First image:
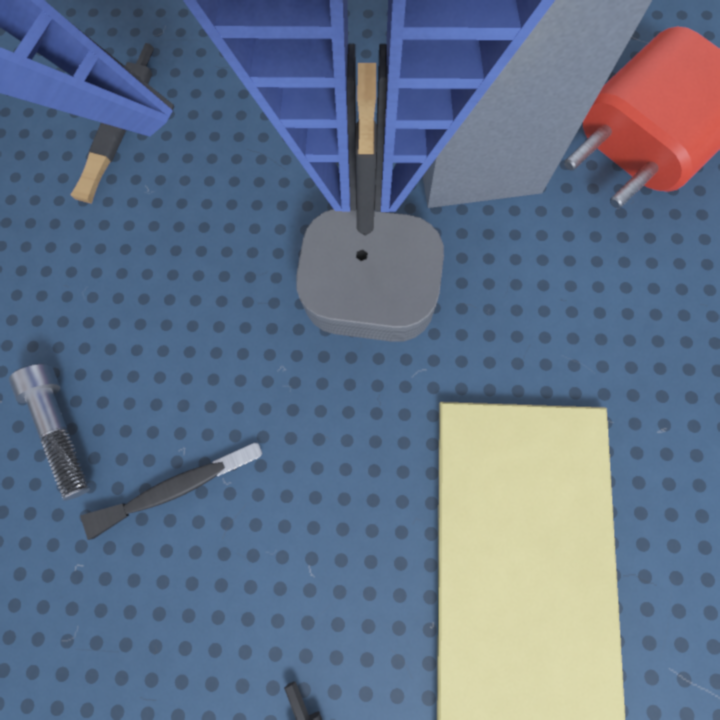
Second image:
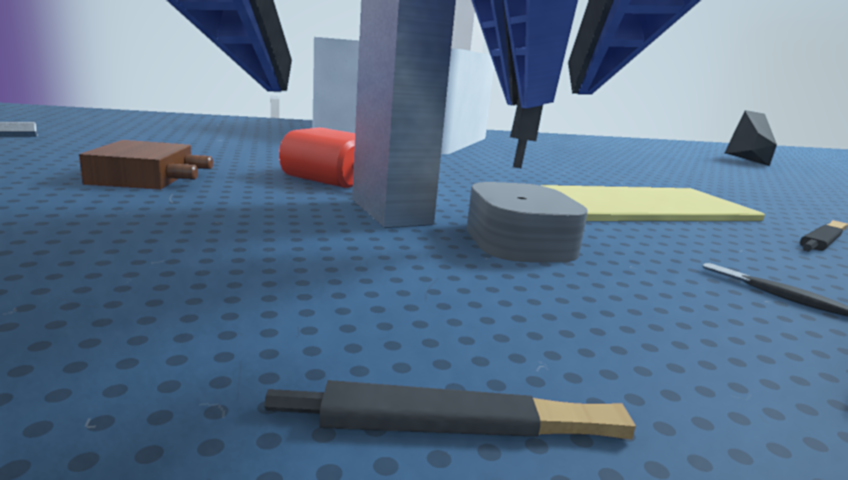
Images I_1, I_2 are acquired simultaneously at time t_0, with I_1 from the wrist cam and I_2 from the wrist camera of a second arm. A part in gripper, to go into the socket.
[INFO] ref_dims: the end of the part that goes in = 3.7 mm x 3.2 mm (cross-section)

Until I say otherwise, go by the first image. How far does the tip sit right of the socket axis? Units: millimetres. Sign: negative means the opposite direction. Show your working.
Tip at [365, 229], socket at [361, 255]
Gap along the axis ≈ 10.7 mm
Pushed straight in, it lands at [366, 245]
Its miss has a component of 5.0 px right
Scale that way ≈ 3.3 px/mm
Offset = 5.0 / 3.3 = 1.5 mm
Final answer: 1.5

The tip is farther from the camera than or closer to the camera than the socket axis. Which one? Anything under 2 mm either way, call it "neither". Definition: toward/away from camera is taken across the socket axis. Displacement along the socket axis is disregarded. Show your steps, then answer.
The first image: tip at [365, 229], socket at [361, 255]
The second image: tip at [517, 167], socket at [522, 198]
Let g be the gap along the axis, d the offset away from the first image's camera, and s the offset to the right in the first image
s ≈ 1.5 mm
In the first image it looks 7.0 mm out along the axis: 0.4 g + 0.92 d - 0.01 s = 7.0
In the second image it looks 10.4 mm out along the axis: 0.97 g - 0.13 d + 0.19 s = 10.4
Solving: g = 10.8 mm, d = 2.9 mm
Final answer: farther

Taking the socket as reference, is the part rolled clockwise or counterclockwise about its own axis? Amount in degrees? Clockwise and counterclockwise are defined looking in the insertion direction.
7 deg counterclockwise

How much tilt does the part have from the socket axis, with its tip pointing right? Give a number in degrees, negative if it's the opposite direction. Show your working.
Tip at [365, 229]
50 mm back along its center line: [366, 132]
If it were straight, that would be at [357, 111]
The difference has a component of 7.0 px right
At about 5.25 px/mm, that's 7.0 / 5.25 = 1.3 mm
Its back end leans asin(1.3 / 50) = 1° that way, so its tip points left
Final answer: -1

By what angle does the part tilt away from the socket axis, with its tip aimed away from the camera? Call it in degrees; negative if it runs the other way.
5

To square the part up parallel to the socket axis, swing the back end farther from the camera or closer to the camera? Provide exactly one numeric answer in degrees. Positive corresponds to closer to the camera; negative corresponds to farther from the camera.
-5
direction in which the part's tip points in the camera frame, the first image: [0.01, 0.13, 0.99]
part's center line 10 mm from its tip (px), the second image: [523, 139]
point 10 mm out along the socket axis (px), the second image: [526, 170]
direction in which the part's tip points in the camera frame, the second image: [-0.16, 0.95, 0.27]
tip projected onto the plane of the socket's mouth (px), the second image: [512, 197]
